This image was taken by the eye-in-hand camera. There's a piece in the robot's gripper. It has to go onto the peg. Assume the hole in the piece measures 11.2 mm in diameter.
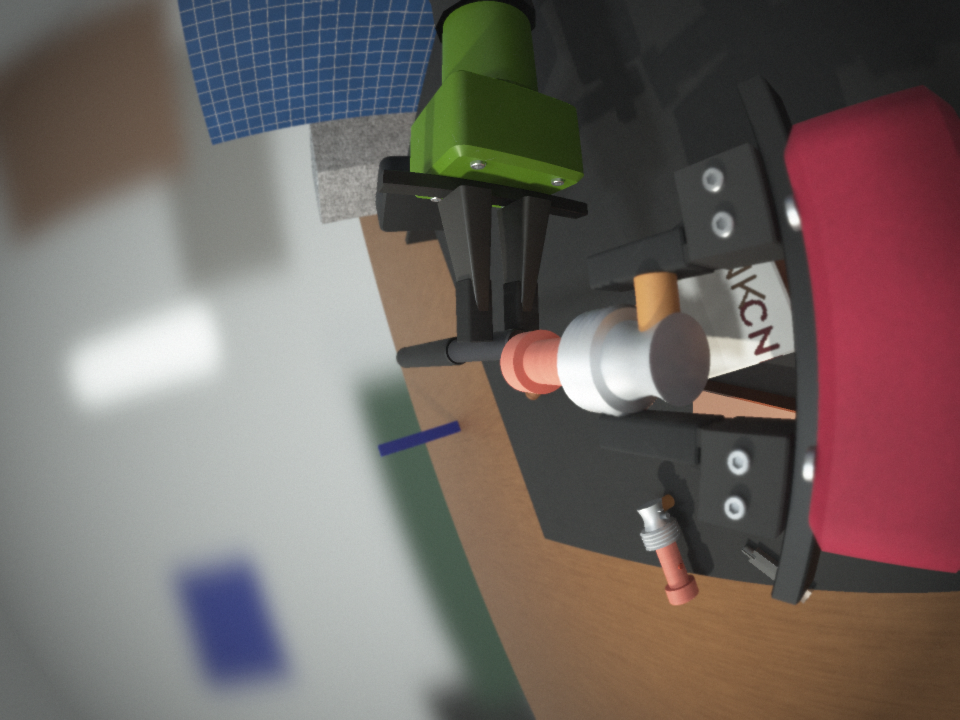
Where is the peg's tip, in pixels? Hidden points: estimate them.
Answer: (519, 343)
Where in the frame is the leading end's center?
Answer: (528, 362)
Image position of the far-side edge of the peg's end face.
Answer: (530, 342)
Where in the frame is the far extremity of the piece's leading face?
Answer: (554, 359)
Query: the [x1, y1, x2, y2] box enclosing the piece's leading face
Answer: [500, 332, 554, 391]
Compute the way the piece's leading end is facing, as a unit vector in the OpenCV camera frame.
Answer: [-0.30, 0.01, 0.95]
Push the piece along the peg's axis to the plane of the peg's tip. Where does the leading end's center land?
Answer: (520, 362)
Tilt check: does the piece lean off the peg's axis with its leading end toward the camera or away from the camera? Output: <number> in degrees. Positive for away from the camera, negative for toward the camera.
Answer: 10
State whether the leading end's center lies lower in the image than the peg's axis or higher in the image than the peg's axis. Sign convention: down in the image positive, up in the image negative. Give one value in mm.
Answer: 6.8
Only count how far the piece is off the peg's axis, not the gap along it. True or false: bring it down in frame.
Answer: False
